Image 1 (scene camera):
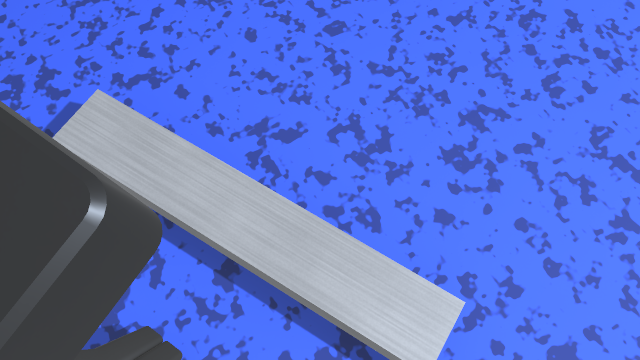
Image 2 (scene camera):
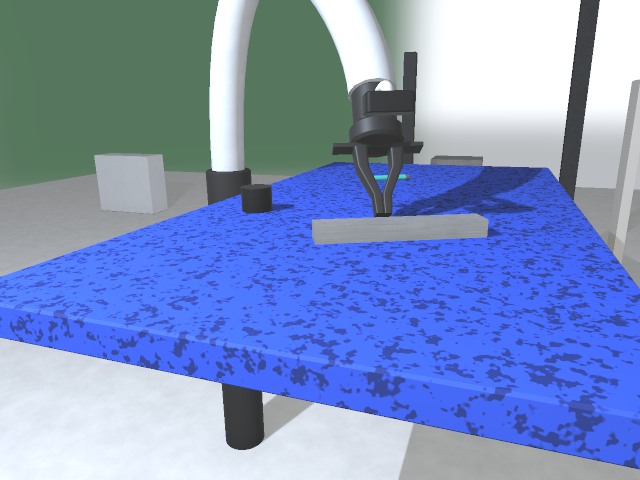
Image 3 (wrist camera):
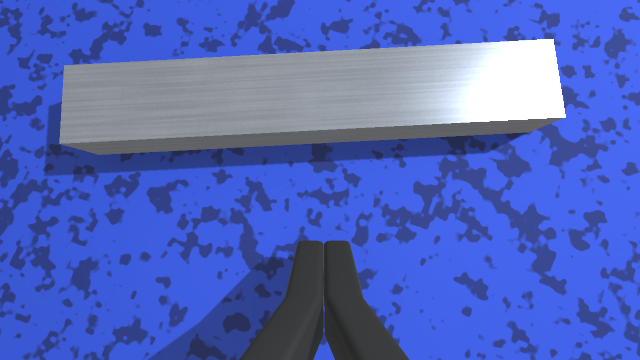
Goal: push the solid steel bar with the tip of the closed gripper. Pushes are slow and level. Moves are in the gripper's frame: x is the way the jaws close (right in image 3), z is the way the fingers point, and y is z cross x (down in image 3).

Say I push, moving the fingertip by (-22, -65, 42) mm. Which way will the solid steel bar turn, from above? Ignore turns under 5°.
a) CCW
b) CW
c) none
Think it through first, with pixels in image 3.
The push goes from (323, 261) to (271, 70).
In image 3, it goes mostly up.
The center of mass is at (310, 100).
The push's line passes left of the center of mass.
Pushing up, left of the center of mass, turns it clockwise.
Answer: b
